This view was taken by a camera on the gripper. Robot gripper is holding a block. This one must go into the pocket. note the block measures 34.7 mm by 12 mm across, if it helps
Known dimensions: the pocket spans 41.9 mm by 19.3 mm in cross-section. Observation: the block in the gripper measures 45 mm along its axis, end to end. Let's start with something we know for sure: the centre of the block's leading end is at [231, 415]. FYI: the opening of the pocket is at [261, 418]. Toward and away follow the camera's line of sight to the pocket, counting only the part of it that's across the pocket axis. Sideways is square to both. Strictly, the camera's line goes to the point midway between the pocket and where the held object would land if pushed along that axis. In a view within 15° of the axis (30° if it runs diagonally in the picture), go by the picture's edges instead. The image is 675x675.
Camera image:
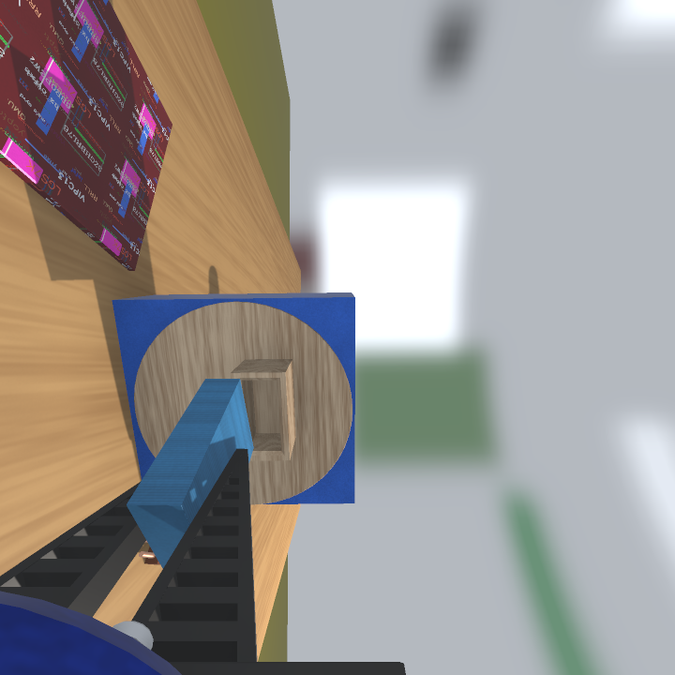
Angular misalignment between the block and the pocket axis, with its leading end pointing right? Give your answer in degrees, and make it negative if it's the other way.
-9

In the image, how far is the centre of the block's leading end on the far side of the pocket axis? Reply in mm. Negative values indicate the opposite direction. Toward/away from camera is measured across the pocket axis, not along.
-22

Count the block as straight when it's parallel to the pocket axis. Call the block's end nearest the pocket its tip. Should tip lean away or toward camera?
away

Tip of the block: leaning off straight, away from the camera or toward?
Toward

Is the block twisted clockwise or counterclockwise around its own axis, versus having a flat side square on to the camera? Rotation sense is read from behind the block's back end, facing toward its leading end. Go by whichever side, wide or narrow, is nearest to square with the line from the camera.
Counterclockwise

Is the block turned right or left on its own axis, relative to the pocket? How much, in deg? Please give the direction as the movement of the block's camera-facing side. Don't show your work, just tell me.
1 deg right
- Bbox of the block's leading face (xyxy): [205, 378, 253, 447]
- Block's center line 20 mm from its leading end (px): [211, 460]
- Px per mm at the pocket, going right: 1.9
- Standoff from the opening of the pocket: 47 mm
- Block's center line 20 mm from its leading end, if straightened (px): [209, 445]
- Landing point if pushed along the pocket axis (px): [261, 374]
